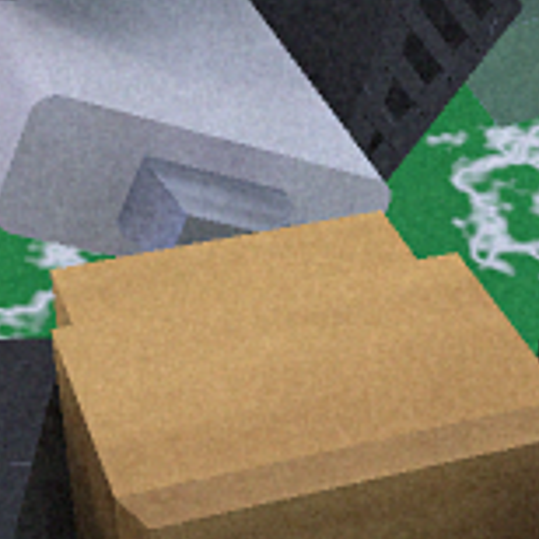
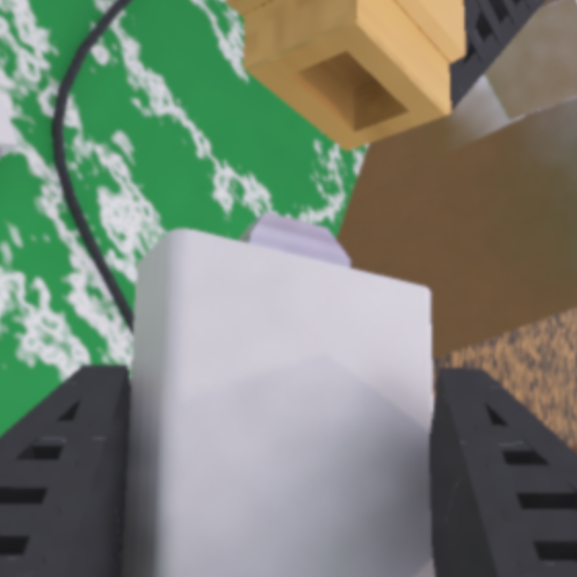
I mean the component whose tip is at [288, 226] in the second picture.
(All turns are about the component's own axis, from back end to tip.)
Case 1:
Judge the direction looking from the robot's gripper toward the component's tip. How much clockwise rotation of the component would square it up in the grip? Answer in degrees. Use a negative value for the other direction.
-28.5
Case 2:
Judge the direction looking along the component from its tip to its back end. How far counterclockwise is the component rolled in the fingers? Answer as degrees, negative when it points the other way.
28.5
